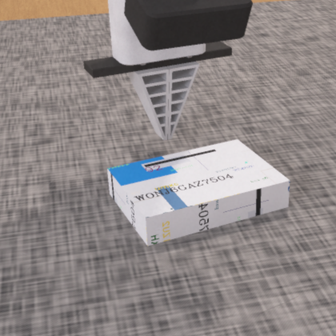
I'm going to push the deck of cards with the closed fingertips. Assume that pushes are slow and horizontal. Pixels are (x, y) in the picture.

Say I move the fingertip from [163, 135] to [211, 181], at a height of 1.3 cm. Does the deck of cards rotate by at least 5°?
Yes
